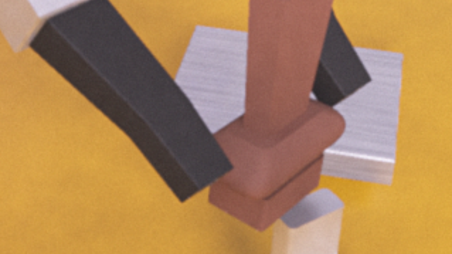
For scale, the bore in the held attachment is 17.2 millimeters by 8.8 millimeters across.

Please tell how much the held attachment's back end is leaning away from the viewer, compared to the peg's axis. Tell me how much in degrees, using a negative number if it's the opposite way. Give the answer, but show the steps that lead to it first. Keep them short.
Lower end at [264, 193]
30 mm back along its center line: [281, 82]
If it were straight, that would be at [272, 85]
The difference has a component of 5.1 px away from the viewer
At about 2.71 px/mm, that's 5.1 / 2.71 = 1.9 mm
Its back end leans asin(1.9 / 30) = 4° that way, so its lower end points toward the viewer
Answer: 4

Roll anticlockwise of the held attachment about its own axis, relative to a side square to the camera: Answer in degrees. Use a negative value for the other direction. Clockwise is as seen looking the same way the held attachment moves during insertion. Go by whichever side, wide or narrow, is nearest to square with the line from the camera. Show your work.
Across its lower end, its midline runs from [237, 178] to [292, 208]
Square to the camera, that would run from [230, 188] to [297, 198]
So it's rolled about 30° clockwise
Answer: -30

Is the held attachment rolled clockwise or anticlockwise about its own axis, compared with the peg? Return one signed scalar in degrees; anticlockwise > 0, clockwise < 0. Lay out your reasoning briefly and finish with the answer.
Across its lower end, its midline runs from [237, 178] to [292, 208]
Matched to the peg, that would run from [244, 174] to [284, 212]
So it's rolled about 19° anticlockwise
Answer: 19

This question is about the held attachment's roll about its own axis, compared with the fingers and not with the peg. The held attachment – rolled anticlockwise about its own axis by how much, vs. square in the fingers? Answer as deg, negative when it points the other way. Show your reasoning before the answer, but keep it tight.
Across its lower end, its midline runs from [237, 178] to [292, 208]
Square in the fingers, that would run from [239, 177] to [289, 210]
So it's rolled about 7° anticlockwise
Answer: 7
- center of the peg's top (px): [309, 208]
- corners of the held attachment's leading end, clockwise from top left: [205, 202], [266, 156], [320, 185], [261, 234]
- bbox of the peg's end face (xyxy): [271, 186, 346, 230]
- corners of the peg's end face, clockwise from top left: [271, 211], [326, 186], [346, 205], [291, 230]
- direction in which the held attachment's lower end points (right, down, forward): [-0.10, 0.87, 0.48]
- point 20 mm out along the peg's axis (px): [316, 139]
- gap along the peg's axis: 3.8 mm
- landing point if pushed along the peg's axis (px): [263, 205]
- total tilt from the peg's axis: 5°
